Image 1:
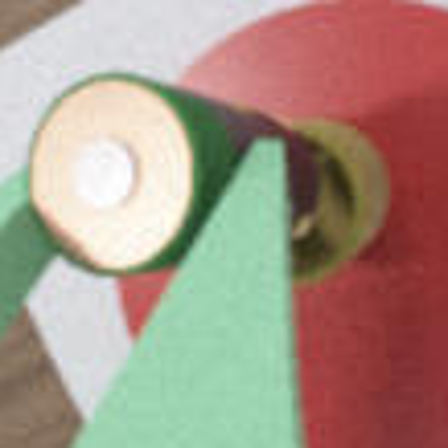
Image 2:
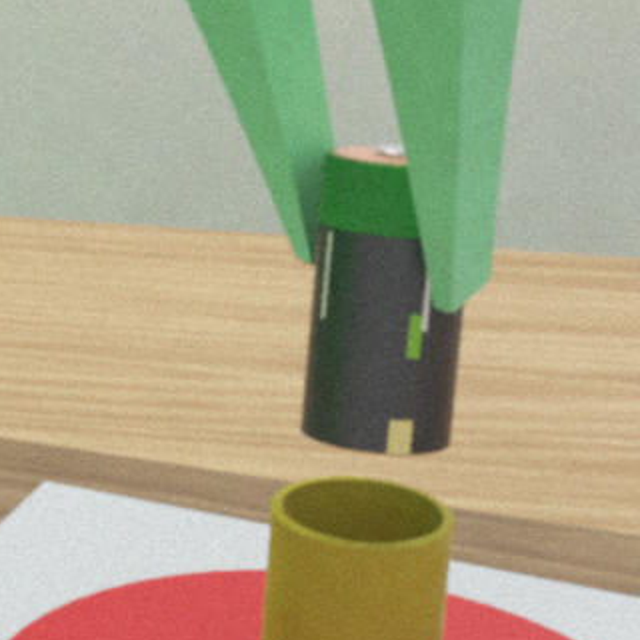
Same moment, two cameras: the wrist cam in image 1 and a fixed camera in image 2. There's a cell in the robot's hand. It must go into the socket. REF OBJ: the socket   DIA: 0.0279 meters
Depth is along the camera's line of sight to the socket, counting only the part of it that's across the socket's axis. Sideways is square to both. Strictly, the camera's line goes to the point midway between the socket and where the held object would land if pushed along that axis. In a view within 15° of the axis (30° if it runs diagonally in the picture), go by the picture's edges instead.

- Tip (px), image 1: (251, 184)
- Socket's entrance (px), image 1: (282, 206)
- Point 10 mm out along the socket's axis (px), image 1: (268, 213)
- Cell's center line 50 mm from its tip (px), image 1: (107, 174)
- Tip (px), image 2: (374, 437)
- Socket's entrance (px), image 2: (362, 510)
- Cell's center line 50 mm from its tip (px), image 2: (401, 156)
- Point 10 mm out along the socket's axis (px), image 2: (366, 457)
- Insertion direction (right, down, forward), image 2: [-0.01, 0.95, 0.32]
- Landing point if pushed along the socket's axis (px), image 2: (369, 498)
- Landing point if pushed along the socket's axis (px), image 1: (268, 179)
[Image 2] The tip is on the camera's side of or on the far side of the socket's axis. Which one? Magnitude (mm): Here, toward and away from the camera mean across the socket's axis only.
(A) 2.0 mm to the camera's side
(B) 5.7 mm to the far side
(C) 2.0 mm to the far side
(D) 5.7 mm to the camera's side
B
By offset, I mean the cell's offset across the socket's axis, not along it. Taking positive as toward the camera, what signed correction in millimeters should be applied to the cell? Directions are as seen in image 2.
+5.7 mm
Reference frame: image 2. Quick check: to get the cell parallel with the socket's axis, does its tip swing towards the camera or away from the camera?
Away
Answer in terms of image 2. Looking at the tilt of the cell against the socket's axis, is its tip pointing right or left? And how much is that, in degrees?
0 deg
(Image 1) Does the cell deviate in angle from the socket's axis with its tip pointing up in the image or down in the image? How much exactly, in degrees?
Down, 8 deg
